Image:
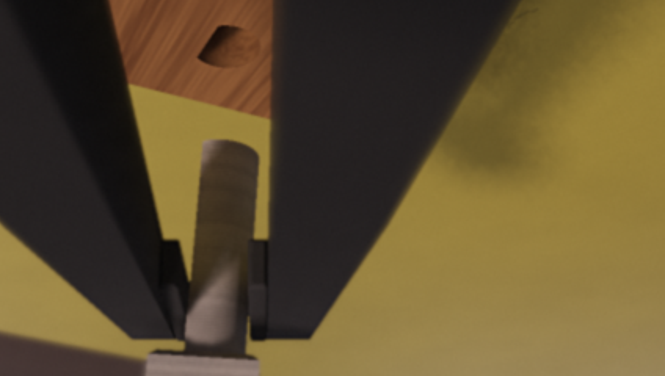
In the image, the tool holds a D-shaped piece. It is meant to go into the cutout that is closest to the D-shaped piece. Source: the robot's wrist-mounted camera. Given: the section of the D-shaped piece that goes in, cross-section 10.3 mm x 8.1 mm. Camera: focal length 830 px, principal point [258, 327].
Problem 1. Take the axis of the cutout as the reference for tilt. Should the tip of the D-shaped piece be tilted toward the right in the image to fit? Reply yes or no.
no
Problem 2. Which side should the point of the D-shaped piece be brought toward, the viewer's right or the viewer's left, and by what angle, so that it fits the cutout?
The viewer's left, 4°
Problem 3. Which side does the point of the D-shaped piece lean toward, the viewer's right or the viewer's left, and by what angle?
The viewer's right, 4°
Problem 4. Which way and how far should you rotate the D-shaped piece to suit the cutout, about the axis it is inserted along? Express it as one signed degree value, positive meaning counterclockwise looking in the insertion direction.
-25°
